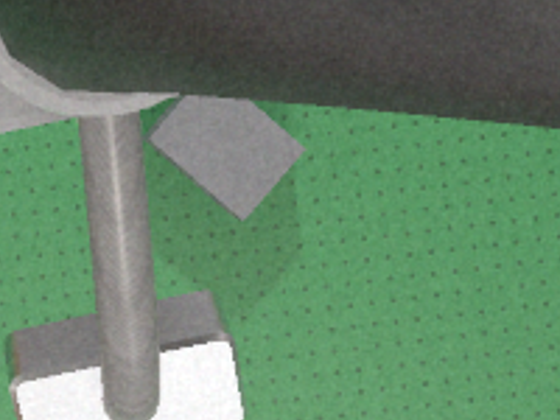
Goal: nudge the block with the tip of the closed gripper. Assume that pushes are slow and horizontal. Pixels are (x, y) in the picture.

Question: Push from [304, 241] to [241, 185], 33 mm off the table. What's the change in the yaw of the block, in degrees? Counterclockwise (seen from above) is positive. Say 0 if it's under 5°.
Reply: -20
